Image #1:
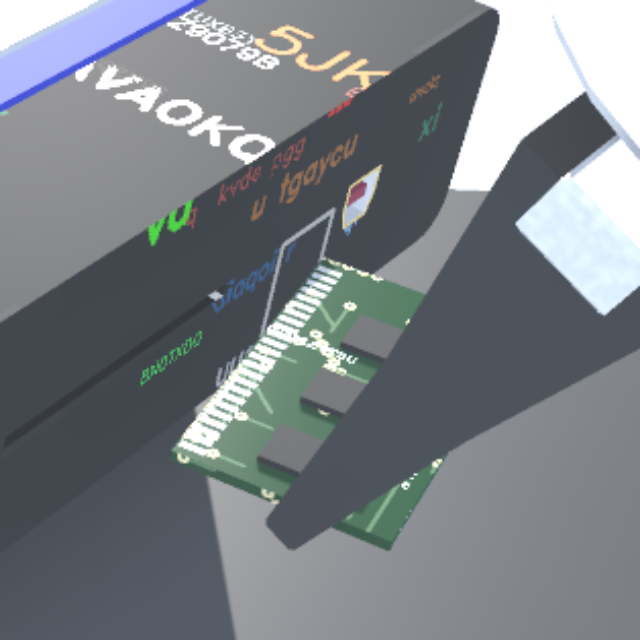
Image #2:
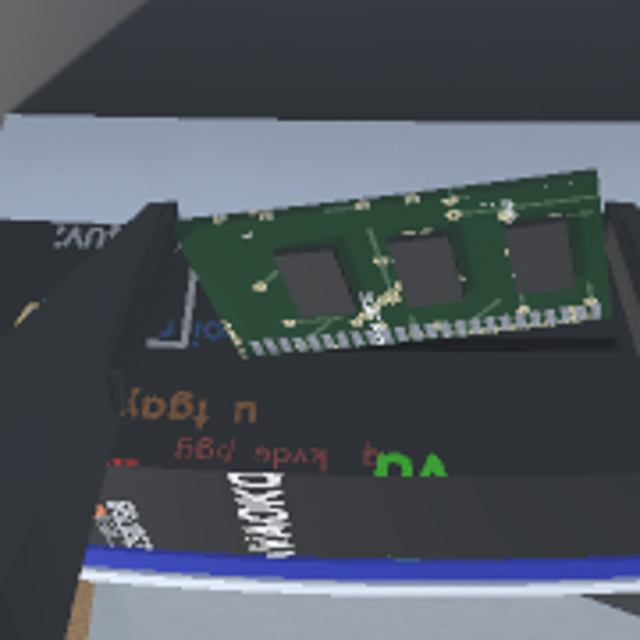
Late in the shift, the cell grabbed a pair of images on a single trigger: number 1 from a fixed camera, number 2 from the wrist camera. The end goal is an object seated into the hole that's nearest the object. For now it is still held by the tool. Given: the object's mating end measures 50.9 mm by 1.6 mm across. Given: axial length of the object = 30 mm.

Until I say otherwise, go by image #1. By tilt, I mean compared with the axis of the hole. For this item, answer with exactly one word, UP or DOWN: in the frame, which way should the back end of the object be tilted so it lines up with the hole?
DOWN
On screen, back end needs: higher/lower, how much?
Lower, 7°
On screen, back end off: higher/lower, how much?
Higher, 7°
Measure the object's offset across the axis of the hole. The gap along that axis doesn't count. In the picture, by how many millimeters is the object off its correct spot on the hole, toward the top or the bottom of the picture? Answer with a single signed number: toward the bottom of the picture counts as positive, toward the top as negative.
-9.8 mm
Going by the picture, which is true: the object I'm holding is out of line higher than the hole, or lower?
higher
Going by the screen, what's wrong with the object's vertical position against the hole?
It's high
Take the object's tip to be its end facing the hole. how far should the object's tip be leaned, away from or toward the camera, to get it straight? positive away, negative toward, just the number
+9°
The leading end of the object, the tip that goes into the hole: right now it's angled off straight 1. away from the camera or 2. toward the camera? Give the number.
2
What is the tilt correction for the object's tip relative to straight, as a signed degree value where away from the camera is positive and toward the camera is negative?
+9°
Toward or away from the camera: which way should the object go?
Away from the camera
